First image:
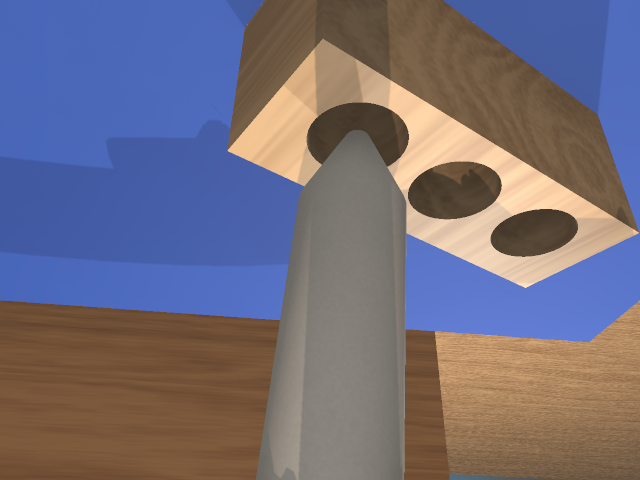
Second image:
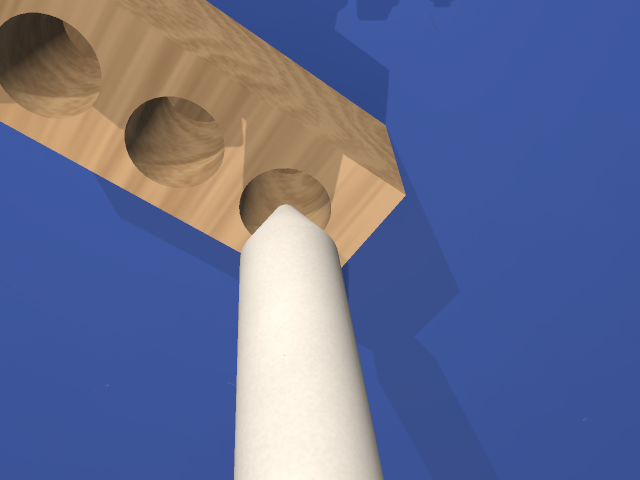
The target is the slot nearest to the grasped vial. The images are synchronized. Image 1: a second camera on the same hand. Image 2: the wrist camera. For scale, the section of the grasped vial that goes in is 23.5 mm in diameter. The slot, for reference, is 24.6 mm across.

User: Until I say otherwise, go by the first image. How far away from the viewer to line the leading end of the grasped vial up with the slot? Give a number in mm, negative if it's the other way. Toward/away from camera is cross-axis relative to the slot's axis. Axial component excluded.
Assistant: 1.0

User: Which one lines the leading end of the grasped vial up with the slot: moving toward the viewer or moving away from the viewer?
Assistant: Away

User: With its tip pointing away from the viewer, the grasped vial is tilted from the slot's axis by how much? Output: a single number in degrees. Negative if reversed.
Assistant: 3
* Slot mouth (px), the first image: (357, 140)
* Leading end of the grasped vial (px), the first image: (357, 139)
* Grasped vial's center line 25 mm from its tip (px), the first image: (350, 220)
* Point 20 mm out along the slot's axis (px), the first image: (359, 206)
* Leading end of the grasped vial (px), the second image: (285, 213)
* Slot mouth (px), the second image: (285, 209)
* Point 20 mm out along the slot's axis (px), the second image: (282, 251)
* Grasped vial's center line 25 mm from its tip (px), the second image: (290, 271)
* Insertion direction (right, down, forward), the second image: [-0.02, -0.54, 0.84]
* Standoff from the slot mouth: 0.4 mm
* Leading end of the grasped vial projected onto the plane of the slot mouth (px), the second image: (285, 213)
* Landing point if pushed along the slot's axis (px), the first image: (357, 137)

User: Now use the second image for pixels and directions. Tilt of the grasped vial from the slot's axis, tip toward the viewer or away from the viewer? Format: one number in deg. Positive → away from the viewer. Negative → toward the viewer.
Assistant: -2

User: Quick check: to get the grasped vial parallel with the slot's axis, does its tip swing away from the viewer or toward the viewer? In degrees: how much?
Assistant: 2 deg away
